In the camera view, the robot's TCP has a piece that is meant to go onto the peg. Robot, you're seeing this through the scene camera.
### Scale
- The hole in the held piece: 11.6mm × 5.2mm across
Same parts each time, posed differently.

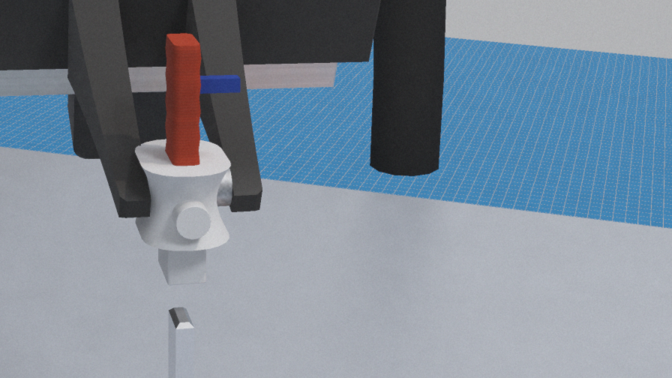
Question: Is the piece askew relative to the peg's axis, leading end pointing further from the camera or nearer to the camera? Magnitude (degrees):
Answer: 0°

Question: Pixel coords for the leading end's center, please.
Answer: (181, 271)

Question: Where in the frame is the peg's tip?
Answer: (181, 314)

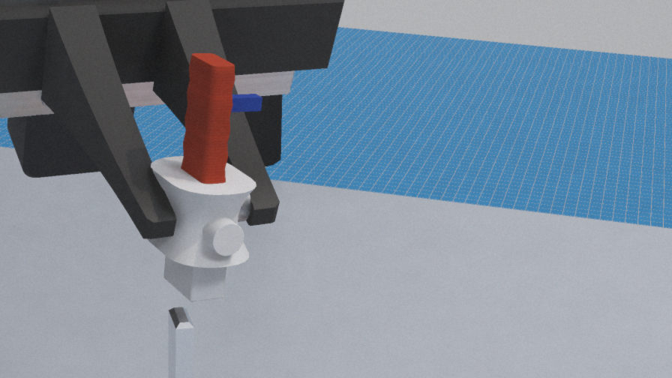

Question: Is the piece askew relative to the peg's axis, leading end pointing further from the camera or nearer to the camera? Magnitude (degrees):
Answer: 1° nearer

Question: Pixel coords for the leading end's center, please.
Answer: (193, 287)

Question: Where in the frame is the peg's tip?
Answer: (181, 314)

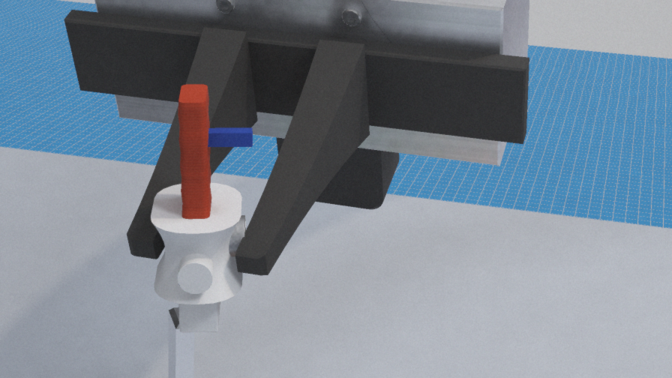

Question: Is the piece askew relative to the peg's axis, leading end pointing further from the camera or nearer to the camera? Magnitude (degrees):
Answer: 4° further

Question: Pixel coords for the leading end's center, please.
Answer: (200, 316)

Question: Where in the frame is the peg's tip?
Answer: (181, 314)

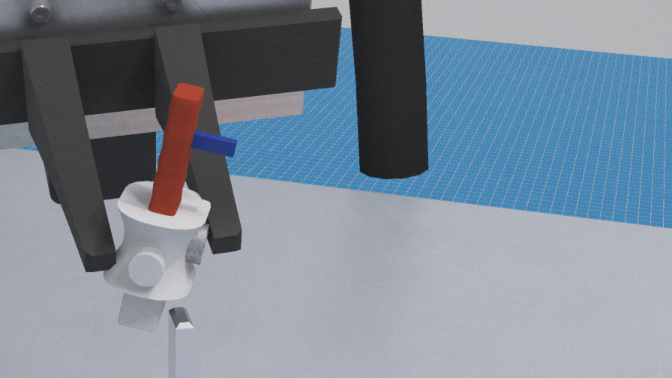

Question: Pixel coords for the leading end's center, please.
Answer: (141, 315)

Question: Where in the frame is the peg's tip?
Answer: (181, 314)

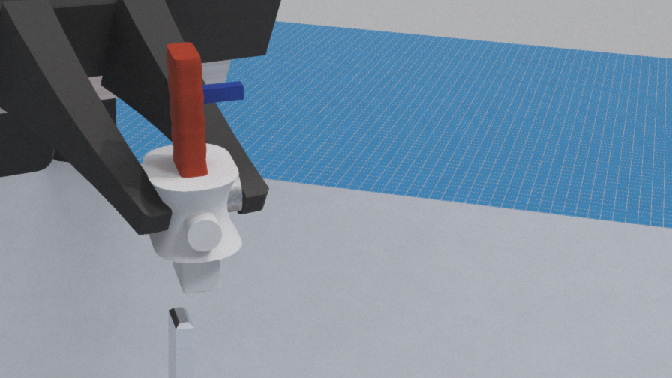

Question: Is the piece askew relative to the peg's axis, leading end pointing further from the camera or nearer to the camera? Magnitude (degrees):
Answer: 4° further

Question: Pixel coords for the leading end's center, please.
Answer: (196, 277)

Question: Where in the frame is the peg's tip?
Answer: (181, 314)

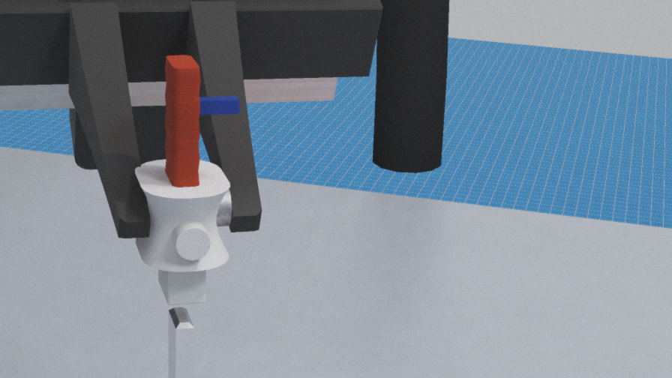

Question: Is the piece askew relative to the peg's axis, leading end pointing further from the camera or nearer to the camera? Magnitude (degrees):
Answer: 0°

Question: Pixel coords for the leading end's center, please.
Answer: (181, 291)

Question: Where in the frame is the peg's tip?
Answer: (181, 314)

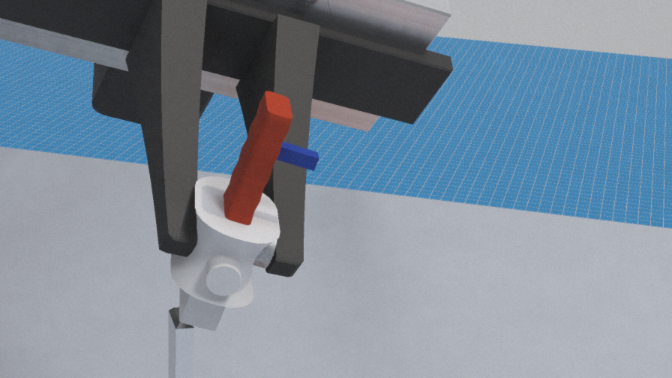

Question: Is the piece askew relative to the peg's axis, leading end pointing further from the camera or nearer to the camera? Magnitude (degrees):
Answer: 8° further

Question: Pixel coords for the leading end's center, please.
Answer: (197, 309)

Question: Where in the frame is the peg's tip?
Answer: (181, 314)

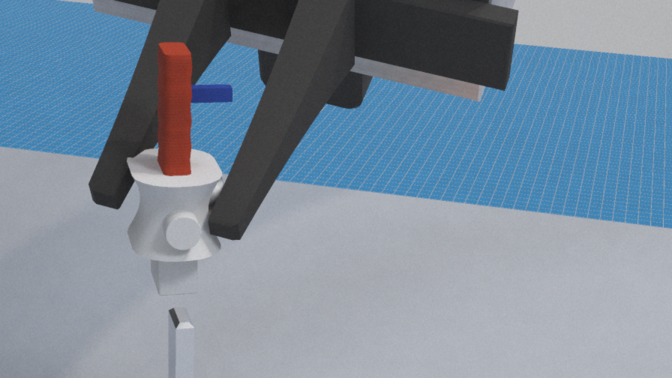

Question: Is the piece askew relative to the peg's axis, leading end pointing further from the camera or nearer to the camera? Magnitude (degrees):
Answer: 0°

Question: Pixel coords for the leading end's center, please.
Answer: (173, 281)

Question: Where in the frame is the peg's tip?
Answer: (181, 314)
